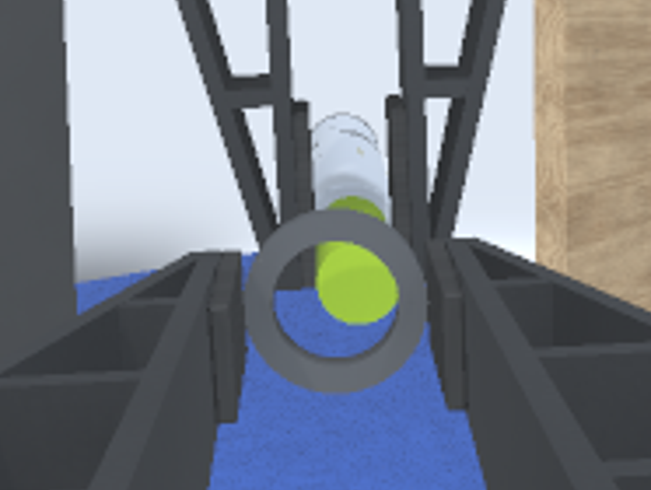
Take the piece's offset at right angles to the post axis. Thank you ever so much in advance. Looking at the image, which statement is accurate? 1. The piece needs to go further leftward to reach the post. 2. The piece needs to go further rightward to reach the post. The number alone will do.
2
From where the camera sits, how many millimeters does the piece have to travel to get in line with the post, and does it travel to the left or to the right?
3 mm, to the right
